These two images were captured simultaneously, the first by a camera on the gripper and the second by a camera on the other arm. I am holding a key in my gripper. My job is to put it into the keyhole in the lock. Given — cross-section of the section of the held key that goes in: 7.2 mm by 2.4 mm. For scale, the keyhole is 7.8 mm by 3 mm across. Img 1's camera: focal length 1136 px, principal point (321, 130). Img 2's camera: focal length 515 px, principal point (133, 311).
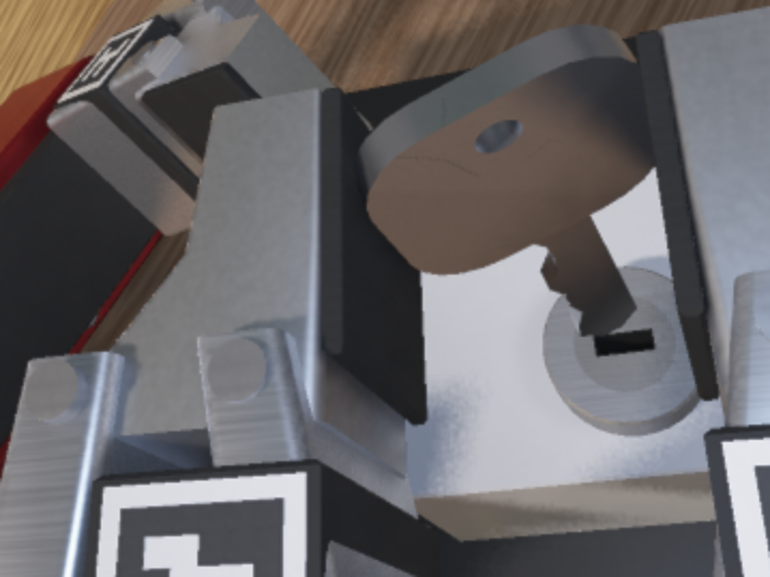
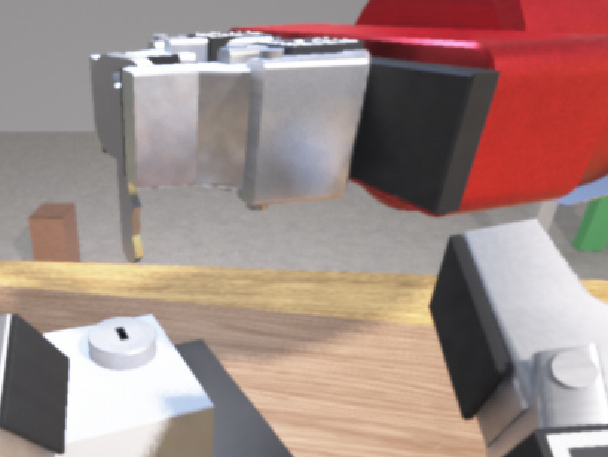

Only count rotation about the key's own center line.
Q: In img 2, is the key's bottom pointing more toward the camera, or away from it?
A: away

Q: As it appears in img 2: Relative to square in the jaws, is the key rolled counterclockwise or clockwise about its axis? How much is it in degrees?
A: counterclockwise, 20.4°

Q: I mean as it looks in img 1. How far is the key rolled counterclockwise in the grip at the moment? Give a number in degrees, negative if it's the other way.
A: 20.4
